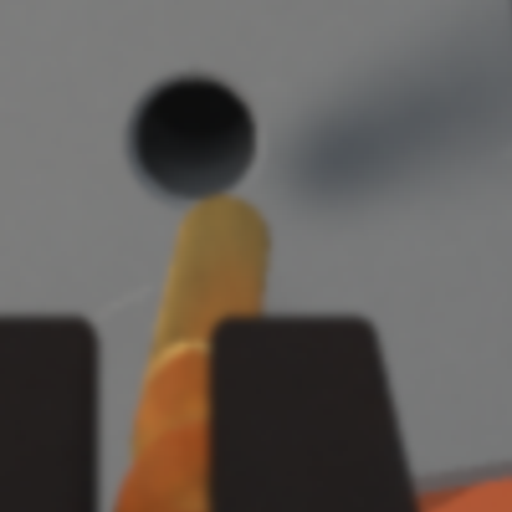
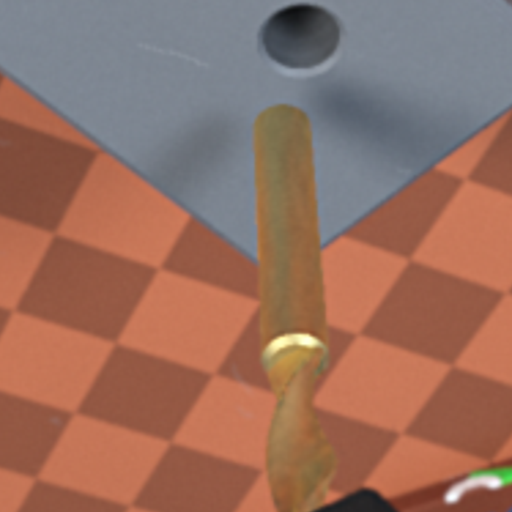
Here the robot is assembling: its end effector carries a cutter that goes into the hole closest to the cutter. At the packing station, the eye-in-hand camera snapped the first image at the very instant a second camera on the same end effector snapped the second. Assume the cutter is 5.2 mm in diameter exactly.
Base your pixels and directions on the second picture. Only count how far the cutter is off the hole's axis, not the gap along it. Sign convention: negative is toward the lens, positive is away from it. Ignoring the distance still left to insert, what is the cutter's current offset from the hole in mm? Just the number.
3.3
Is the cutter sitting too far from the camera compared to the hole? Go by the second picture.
Yes
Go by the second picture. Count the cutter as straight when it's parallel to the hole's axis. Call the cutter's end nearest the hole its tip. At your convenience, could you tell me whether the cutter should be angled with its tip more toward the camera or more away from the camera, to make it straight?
Toward
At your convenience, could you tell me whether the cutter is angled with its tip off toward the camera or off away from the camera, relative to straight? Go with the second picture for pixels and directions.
Away
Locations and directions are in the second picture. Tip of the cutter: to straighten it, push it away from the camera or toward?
Toward
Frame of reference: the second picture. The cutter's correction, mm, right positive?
2.5 mm
